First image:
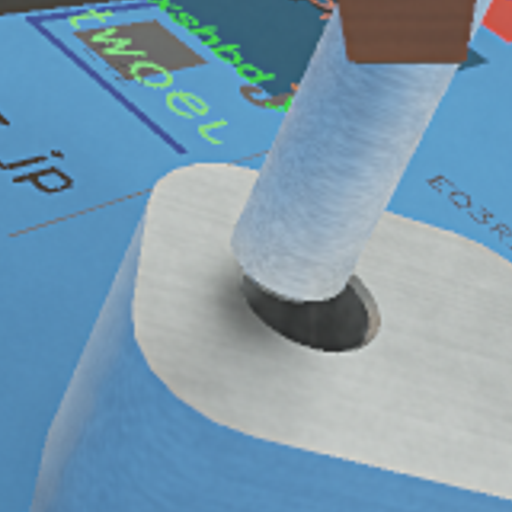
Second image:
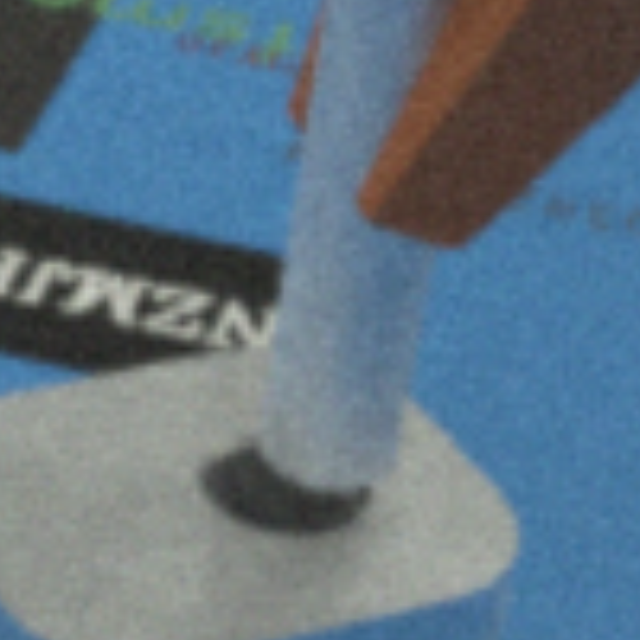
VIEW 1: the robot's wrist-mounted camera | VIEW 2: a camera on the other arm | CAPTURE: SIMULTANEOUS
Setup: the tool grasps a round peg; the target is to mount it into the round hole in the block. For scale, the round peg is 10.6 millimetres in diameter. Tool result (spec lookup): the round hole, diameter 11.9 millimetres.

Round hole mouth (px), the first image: (310, 295)
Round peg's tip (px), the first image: (282, 272)
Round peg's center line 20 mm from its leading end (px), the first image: (375, 80)
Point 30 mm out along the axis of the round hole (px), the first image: (462, 4)
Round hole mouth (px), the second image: (284, 482)
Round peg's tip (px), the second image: (324, 465)
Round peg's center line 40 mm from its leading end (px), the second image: (402, 7)
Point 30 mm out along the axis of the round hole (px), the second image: (332, 147)
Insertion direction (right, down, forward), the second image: [-0.04, 0.83, 0.56]
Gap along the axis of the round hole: 1.2 mm
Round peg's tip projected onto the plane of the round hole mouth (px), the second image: (322, 477)
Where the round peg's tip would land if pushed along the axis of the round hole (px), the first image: (277, 282)

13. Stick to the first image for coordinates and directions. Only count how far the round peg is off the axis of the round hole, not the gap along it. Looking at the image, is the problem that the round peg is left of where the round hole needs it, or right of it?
It's left of it.
